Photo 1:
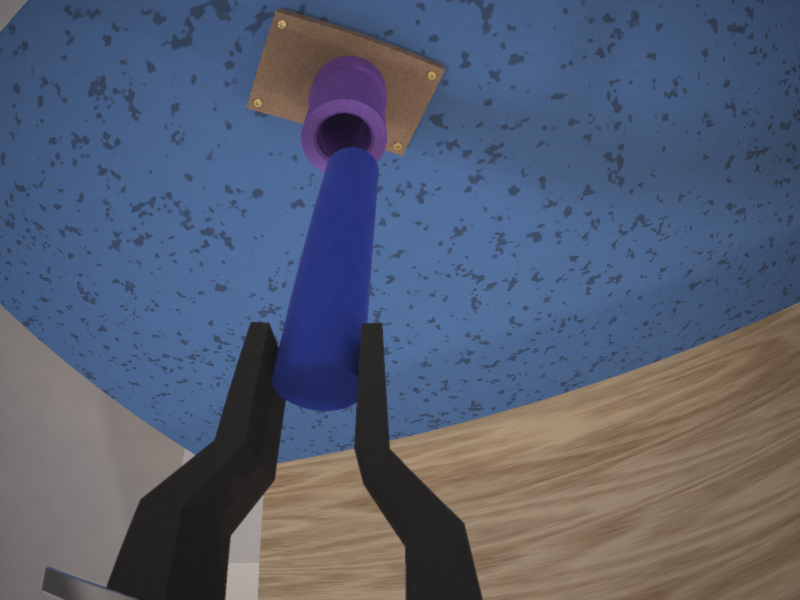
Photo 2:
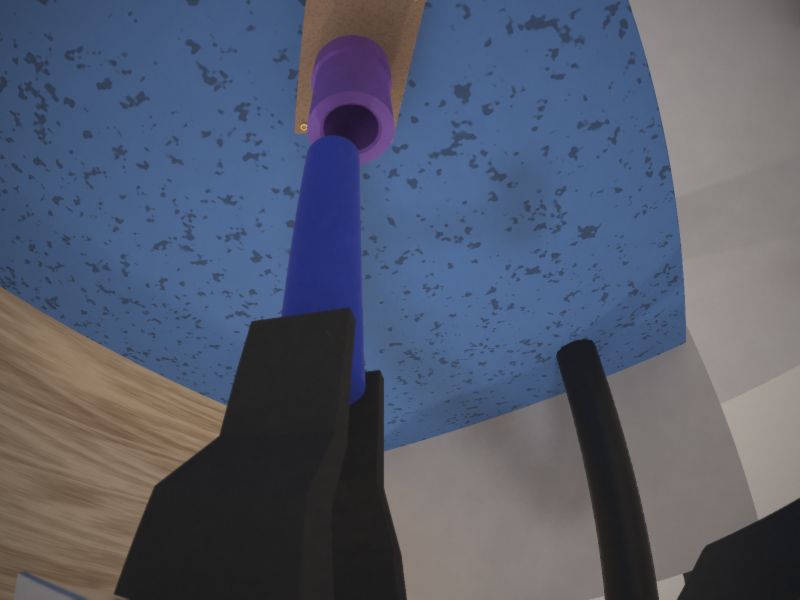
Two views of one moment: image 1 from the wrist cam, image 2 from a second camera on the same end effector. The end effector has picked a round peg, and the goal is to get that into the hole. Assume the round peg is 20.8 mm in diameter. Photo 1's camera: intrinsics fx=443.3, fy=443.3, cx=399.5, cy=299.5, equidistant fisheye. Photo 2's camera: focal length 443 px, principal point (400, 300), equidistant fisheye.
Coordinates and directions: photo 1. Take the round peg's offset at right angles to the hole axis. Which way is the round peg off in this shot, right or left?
It's off to the right.

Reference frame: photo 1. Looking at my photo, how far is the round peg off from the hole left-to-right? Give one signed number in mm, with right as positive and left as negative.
+4 mm

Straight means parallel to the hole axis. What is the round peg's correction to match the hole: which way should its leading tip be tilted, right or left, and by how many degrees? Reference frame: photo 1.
Left, 4 degrees

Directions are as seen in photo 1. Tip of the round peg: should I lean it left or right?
Left.

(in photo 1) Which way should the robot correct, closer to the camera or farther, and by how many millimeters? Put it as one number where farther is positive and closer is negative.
-8 mm

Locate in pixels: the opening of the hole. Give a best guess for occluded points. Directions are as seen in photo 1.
(343, 139)

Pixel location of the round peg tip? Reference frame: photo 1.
(352, 171)

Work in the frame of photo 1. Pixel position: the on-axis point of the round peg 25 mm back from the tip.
(346, 205)

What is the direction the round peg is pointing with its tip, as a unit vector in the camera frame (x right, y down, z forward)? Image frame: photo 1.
[0.00, -0.71, 0.71]

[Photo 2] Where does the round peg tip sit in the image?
(332, 159)

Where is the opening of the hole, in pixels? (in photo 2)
(350, 130)

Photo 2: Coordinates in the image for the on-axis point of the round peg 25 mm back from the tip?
(329, 195)

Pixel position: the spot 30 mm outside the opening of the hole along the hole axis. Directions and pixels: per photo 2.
(350, 173)

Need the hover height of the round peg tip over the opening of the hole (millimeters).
13

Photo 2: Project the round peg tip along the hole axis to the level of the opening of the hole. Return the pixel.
(333, 141)

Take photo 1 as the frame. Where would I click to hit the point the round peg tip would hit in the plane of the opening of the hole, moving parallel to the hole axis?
(353, 156)
